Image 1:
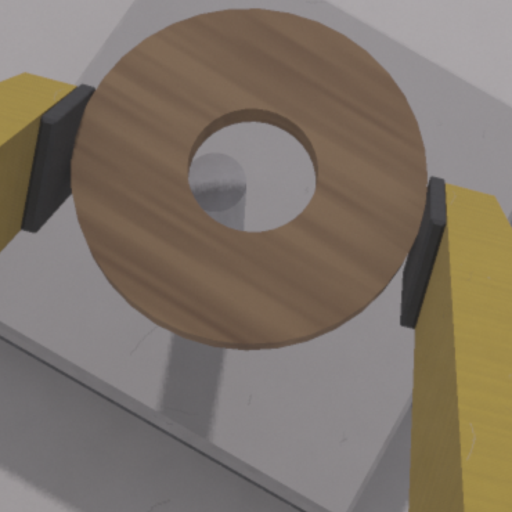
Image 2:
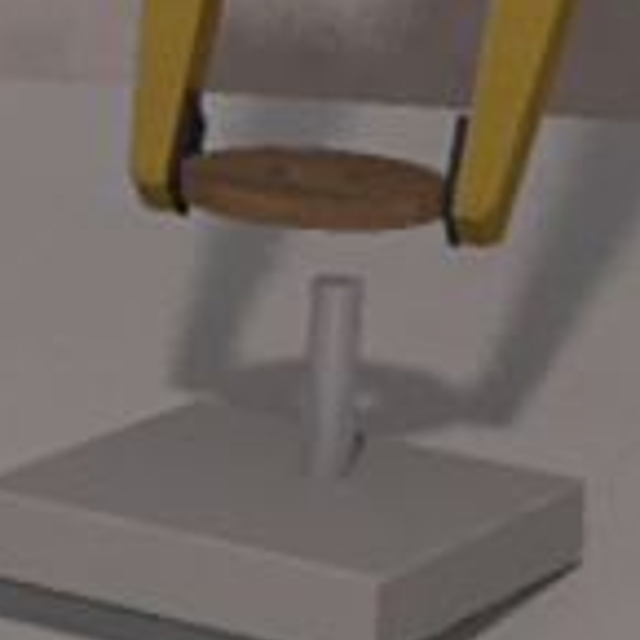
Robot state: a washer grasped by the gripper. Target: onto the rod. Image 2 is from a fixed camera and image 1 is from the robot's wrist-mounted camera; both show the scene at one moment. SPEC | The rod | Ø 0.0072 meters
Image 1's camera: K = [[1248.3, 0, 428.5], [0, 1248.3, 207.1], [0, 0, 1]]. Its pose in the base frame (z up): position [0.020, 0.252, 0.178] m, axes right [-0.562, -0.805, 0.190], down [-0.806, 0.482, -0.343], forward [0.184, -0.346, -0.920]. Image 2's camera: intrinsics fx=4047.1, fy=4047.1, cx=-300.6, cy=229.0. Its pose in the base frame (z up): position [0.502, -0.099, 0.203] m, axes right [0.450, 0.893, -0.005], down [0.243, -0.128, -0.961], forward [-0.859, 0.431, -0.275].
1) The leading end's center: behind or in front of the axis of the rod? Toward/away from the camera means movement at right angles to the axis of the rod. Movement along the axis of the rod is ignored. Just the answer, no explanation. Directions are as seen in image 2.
Behind

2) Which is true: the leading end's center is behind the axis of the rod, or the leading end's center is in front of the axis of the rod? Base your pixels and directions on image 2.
Behind

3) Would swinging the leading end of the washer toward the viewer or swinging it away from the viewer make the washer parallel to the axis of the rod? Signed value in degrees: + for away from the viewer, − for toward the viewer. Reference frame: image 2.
0

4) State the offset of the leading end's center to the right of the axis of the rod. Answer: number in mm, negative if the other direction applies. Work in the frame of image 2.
-4.3

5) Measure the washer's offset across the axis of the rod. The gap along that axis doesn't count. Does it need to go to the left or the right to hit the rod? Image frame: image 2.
right
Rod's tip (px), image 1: (215, 182)
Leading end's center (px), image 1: (252, 181)
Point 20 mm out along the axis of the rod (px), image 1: (213, 122)
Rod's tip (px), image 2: (338, 280)
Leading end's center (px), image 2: (313, 202)
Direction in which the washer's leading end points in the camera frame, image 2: [-0.04, 0.97, 0.22]
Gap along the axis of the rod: 10.3 mm
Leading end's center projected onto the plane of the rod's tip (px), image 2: (307, 274)
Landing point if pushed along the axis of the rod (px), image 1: (250, 208)
